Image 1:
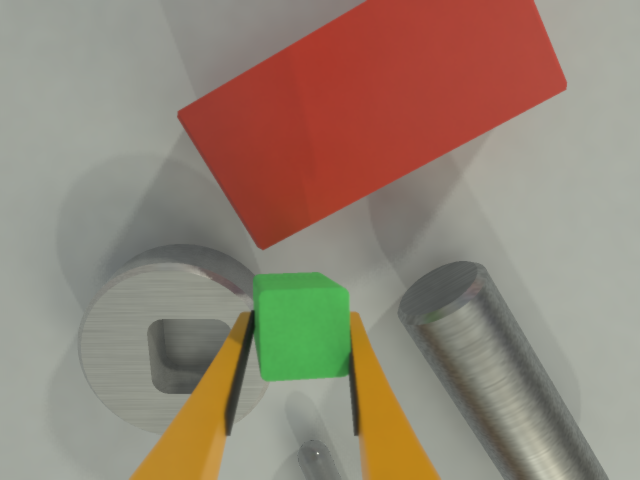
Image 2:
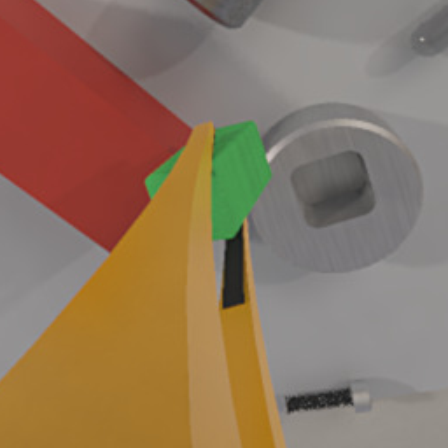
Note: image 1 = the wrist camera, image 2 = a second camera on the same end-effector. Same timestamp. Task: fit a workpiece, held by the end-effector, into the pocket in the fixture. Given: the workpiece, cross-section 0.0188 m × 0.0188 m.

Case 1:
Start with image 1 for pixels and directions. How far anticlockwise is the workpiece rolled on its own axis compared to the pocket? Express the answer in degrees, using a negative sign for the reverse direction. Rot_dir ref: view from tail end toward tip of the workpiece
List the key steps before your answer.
Across its tip, its midline runs from (253, 309) to (324, 306)
Matched to the pocket, that would run from (253, 309) to (324, 306)
So it's rolled about 0°
=> 0
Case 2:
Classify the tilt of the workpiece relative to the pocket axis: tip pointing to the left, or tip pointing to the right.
Left
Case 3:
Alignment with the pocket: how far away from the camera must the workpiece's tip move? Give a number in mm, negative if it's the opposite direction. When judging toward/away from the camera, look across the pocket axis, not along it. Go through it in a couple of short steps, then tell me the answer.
Image 1: tip at (289, 308), pocket at (191, 357)
Image 2: tip at (235, 155), pocket at (333, 190)
Let g be the gap along the axis, d the offset away from image 1's camera, and s the offset to the right in image 1
s ≈ 22.7 mm
In image 1 it looks -20.5 mm out along the axis: 0.52 g + 0.85 d - 0.1 s = -20.5
In image 2 it looks -23.9 mm across the axis (right is positive): 0.95 d + 0.32 s = -23.9
Solving: g = 18.6 mm, d = -32.8 mm
=> 32.8
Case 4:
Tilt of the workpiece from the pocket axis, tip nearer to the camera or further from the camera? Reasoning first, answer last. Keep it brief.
Tip at (289, 308)
30 mm back along its center line: (302, 329)
If it were straight, that would be at (282, 367)
The difference has a component of 38.2 px nearer to the camera
At about 4.19 px/mm, that's 38.2 / 4.19 = 9.1 mm
Its tail end leans asin(9.1 / 30) = 18° that way, so its tip points further from the camera
=> Further
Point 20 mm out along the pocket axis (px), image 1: (176, 393)
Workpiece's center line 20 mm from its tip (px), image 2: (211, 182)
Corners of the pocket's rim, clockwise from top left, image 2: (286, 169), (360, 146), (379, 210), (308, 231)
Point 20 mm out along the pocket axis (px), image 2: (344, 221)
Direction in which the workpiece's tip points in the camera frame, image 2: [0.31, -0.25, 0.92]
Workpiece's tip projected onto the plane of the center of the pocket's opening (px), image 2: (235, 132)
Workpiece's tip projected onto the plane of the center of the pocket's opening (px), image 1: (292, 282)
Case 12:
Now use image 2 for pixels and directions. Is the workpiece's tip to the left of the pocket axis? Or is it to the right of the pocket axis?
Left
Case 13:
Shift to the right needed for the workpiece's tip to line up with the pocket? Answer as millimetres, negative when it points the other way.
28.5
